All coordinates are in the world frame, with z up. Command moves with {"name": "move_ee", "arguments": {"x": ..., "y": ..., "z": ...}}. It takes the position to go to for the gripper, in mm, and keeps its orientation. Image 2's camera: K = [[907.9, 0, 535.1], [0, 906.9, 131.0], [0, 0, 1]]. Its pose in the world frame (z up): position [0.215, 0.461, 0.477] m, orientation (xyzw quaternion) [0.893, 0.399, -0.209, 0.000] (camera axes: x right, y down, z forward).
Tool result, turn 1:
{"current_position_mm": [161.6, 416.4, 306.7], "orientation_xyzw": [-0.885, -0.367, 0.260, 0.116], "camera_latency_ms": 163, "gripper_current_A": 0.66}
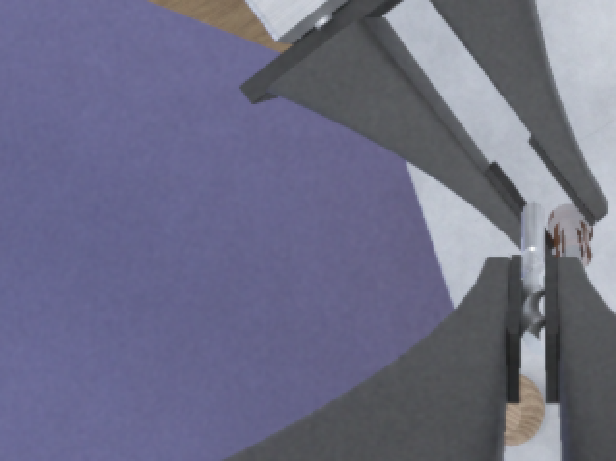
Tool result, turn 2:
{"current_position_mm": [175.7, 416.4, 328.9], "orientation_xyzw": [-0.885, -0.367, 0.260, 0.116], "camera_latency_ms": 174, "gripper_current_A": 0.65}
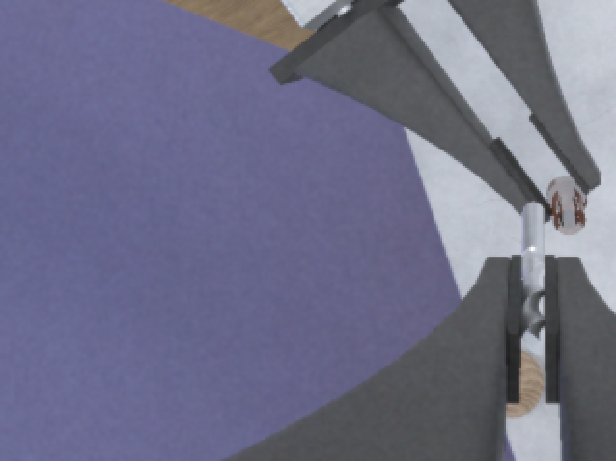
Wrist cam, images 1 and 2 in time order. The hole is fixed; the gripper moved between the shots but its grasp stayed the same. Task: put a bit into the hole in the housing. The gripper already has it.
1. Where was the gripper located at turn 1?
[161.6, 416.4, 306.7]

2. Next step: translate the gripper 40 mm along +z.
{"name": "move_ee", "arguments": {"x": 175.7, "y": 416.4, "z": 368.9}}
